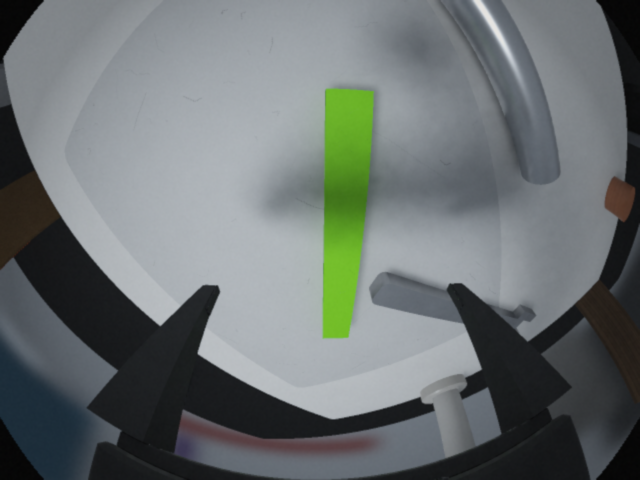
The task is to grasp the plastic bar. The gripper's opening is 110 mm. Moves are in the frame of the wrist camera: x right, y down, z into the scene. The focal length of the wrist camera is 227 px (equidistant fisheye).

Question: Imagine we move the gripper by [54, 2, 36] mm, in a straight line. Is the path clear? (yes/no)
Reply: yes

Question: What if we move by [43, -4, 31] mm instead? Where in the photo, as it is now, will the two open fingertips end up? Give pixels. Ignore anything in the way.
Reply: [313, 273] and [475, 268]

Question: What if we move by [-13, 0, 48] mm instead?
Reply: [232, 273] and [394, 273]
